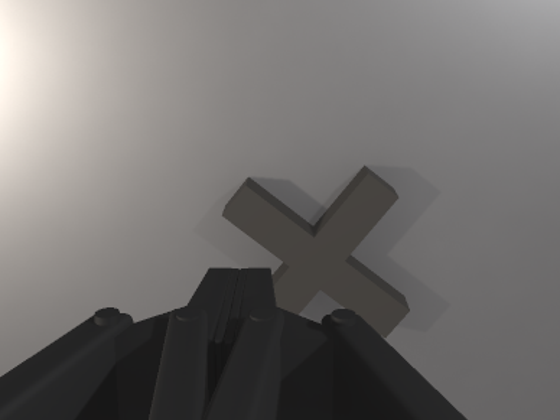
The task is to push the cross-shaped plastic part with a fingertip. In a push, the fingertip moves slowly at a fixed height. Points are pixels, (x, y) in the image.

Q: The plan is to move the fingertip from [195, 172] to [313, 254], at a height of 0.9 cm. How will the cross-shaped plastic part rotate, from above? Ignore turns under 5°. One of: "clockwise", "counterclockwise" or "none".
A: none
